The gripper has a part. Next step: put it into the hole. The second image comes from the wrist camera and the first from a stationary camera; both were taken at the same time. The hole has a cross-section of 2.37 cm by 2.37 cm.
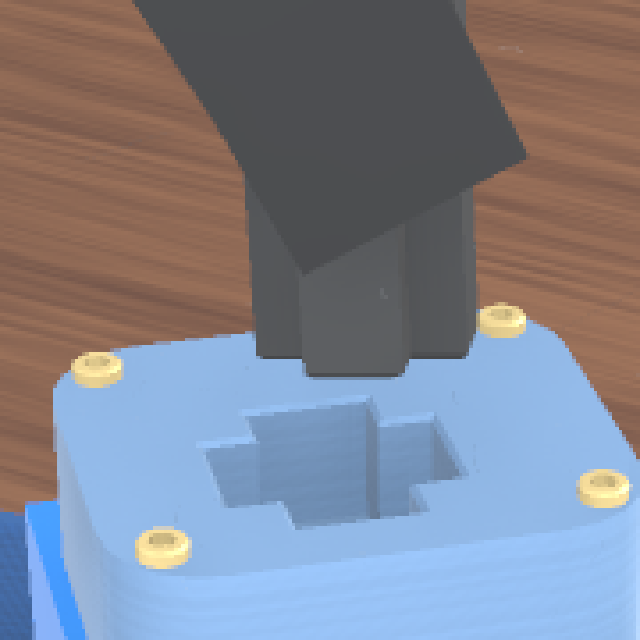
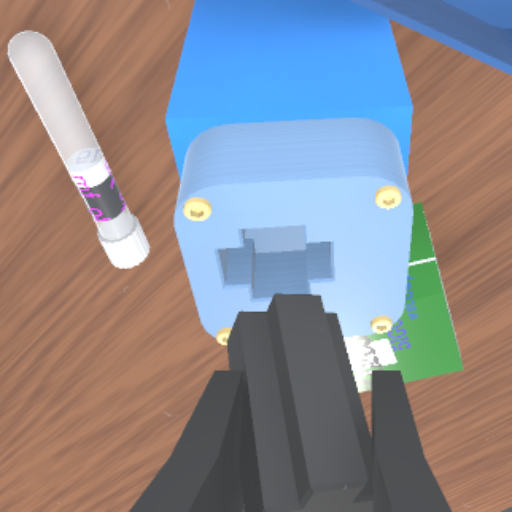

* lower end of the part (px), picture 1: (369, 345)
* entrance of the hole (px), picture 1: (332, 459)
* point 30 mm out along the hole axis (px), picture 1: (326, 186)
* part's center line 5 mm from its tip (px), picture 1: (366, 297)
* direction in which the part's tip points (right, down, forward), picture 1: [0.03, 0.94, 0.35]
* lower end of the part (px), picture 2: (281, 324)
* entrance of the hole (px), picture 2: (276, 266)
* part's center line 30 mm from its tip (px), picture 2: (310, 475)
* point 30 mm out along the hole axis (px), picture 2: (275, 400)
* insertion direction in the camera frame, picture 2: [-0.09, -0.63, 0.77]
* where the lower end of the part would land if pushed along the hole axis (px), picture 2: (282, 277)
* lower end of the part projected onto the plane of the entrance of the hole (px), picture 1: (370, 450)
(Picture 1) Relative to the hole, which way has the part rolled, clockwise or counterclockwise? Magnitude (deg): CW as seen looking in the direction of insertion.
clockwise, 21 deg
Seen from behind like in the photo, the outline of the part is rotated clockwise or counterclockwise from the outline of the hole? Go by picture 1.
clockwise
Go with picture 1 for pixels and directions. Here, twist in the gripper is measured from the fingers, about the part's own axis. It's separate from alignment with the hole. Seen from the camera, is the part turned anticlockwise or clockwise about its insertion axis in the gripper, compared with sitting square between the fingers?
Clockwise
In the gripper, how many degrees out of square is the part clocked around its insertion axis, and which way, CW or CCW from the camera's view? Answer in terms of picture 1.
21° CW
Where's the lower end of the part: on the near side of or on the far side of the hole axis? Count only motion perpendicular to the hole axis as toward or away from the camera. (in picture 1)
far side
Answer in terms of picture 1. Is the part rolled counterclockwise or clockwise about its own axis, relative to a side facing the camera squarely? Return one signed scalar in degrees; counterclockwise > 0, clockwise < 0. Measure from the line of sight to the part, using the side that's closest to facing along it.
-9
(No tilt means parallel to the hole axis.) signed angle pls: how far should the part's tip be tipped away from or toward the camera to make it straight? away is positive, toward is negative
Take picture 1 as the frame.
+9°
